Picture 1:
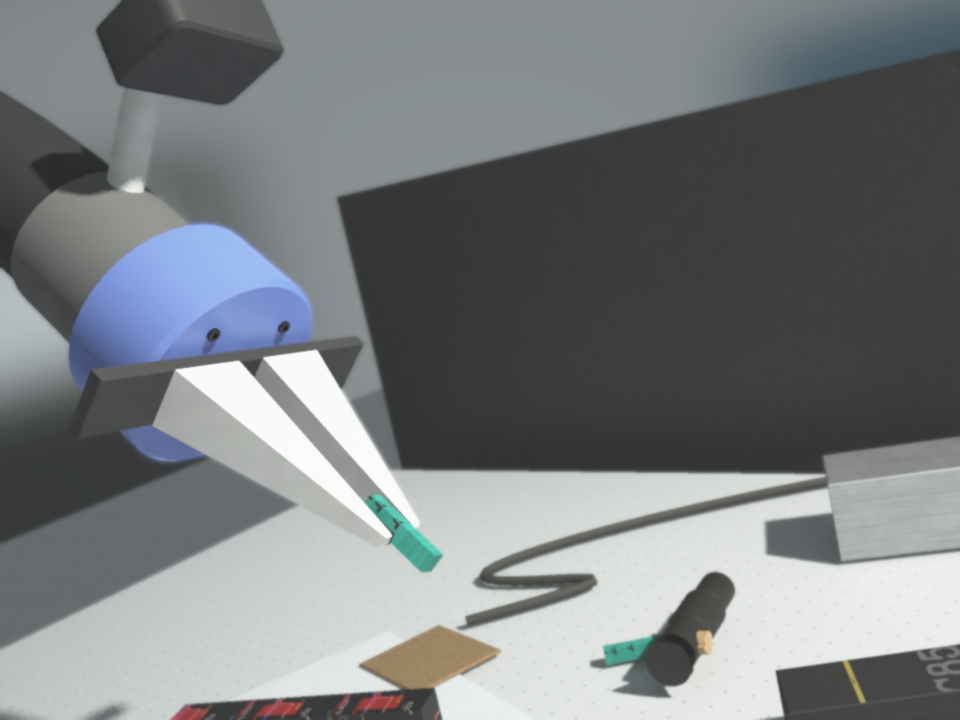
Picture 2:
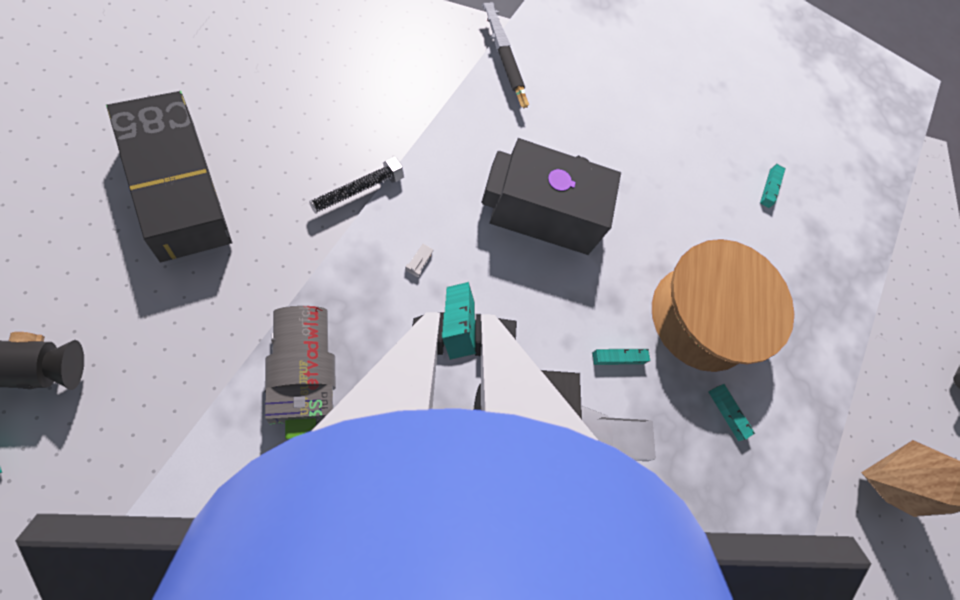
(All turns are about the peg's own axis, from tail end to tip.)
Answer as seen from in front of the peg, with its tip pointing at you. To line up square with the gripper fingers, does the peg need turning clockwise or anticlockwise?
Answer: anticlockwise
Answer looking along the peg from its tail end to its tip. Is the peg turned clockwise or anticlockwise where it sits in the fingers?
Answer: anticlockwise
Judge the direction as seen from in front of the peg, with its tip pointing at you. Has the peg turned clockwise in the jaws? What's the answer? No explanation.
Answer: yes
